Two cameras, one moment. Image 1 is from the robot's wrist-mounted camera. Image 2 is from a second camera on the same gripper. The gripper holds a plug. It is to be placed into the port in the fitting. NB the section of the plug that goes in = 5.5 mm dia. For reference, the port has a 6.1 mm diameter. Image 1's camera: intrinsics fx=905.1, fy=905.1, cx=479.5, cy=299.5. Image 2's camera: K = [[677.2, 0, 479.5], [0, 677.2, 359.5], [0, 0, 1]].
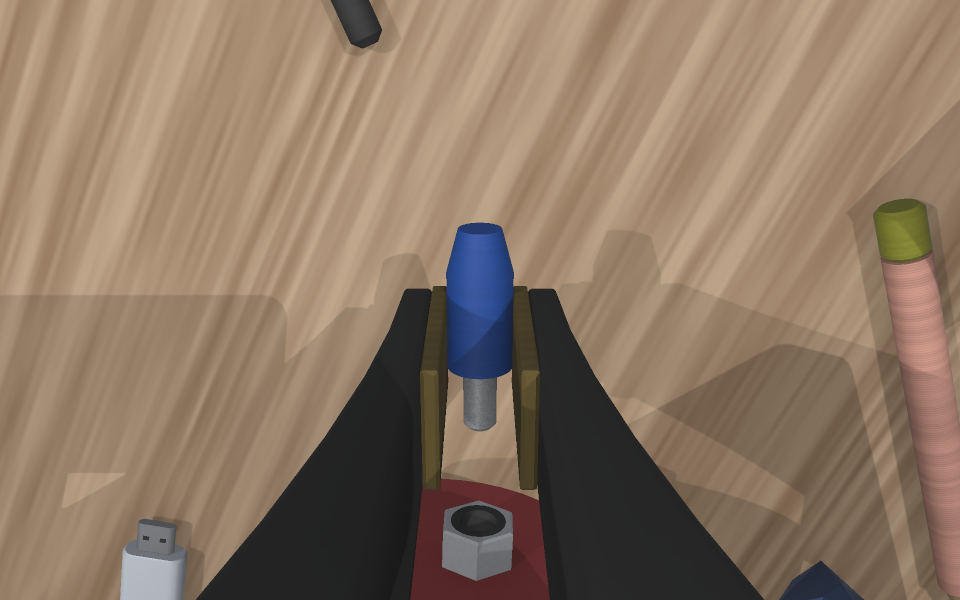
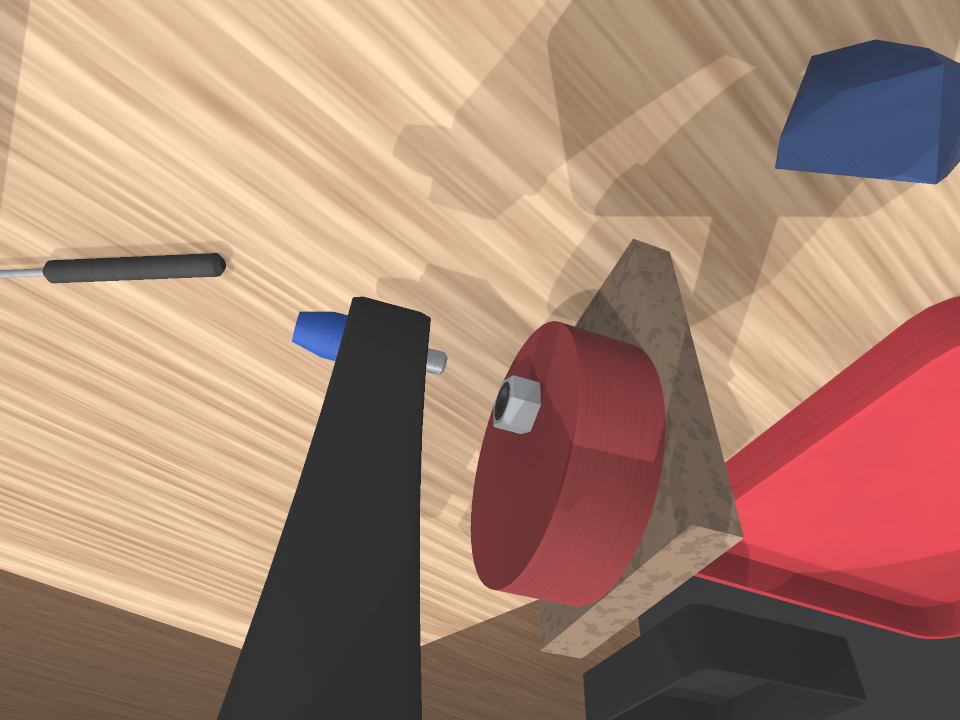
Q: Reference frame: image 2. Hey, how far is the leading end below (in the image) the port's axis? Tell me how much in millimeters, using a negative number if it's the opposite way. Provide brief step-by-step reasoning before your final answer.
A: Leading end at (444, 364), port at (502, 400)
Gap along the axis ≈ 14.1 mm
Pushed straight in, it lands at (501, 380)
Its miss has a component of 19.4 px up in the image
Scale that way ≈ 4.34 px/mm
Offset = 19.4 / 4.34 = 4.5 mm
=> -4.5
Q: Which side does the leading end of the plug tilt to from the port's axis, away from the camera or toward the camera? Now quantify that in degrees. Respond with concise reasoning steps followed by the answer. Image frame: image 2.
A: If it were straight, the plug would be seen about 79° from end-on
It's seen about 81° from end-on
Its tail end leans 81 - 79 = 2° away from the camera, so its leading end points toward the camera
=> 2° toward
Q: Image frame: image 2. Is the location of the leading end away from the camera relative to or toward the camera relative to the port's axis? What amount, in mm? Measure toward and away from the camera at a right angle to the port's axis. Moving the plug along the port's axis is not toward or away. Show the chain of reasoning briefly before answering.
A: Image 2: leading end at (444, 364), port at (502, 400)
Image 1: leading end at (480, 425), port at (478, 520)
Let g be the gap along the axis, d the offset away from image 2's camera, and s the offset downward in image 2
s ≈ -4.5 mm
In image 2 it looks 14.8 mm out along the axis: 0.96 g + 0.28 d = 14.8
In image 1 it looks -0.4 mm across the axis (right is positive): -0.73 d - 0.68 s = -0.4
Solving: g = 14.0 mm, d = 4.7 mm
=> 4.7 mm away
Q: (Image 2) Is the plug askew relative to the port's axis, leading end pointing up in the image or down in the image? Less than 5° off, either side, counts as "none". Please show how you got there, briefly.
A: Leading end at (444, 364)
30 mm back along its center line: (314, 331)
If it were straight, that would be at (315, 327)
The difference has a component of 3.6 px down in the image
At about 4.55 px/mm, that's 3.6 / 4.55 = 0.8 mm
Its tail end leans asin(0.8 / 30) = 2° that way, so its leading end points up in the image
=> none
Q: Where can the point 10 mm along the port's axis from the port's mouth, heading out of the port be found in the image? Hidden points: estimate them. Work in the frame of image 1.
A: (480, 467)
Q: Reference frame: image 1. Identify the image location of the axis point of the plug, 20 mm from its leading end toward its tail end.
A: (480, 313)
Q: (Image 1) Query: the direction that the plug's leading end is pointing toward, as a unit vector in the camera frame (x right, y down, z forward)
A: [0.00, 0.94, 0.34]
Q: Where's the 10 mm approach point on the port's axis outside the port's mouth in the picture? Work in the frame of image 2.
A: (460, 389)
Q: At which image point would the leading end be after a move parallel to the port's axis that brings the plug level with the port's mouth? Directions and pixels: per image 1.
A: (477, 499)
